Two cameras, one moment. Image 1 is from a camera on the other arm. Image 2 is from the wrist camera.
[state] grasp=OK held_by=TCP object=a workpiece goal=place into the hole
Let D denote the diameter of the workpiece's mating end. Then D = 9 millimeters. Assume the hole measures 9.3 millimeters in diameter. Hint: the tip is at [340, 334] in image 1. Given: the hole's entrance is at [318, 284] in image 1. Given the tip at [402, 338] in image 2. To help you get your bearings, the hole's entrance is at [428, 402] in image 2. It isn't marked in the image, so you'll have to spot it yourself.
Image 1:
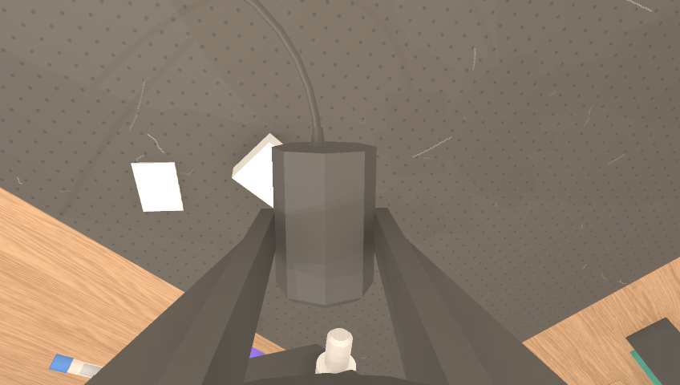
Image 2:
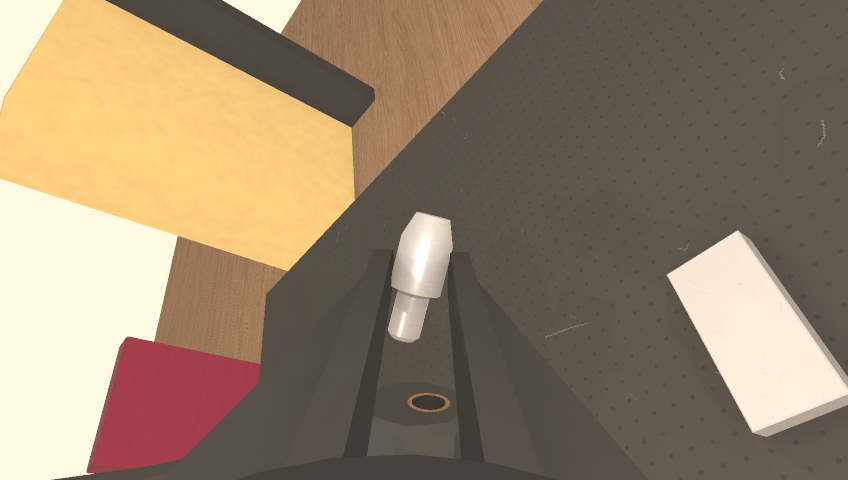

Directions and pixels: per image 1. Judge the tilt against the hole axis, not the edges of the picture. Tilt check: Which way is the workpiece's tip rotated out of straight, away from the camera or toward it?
The tip is rotated 11° toward the camera.

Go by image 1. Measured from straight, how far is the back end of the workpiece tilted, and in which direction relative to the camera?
11°, away from the camera

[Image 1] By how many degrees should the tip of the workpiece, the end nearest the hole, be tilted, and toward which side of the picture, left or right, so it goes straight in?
5° to the left

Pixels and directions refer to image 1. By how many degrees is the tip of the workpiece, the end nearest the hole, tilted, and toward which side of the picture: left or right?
5° to the right

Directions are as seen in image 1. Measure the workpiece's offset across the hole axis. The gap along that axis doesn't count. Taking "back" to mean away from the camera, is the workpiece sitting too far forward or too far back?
too far forward

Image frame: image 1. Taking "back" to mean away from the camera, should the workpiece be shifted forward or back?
back
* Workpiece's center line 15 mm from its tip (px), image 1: [336, 366]
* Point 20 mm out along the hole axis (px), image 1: [319, 336]
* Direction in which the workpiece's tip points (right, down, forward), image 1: [0.10, -0.91, -0.40]
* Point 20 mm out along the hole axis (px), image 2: [431, 331]
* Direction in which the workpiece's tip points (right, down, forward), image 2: [-0.24, 0.97, 0.09]
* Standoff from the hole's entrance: 16.9 mm
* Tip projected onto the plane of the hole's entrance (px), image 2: [400, 396]
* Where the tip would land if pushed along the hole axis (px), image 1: [340, 289]

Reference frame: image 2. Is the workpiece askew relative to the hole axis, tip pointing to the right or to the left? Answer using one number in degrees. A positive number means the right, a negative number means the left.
-12

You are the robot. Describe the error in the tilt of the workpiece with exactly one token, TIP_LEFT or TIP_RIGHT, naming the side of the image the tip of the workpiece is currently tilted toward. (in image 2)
TIP_LEFT
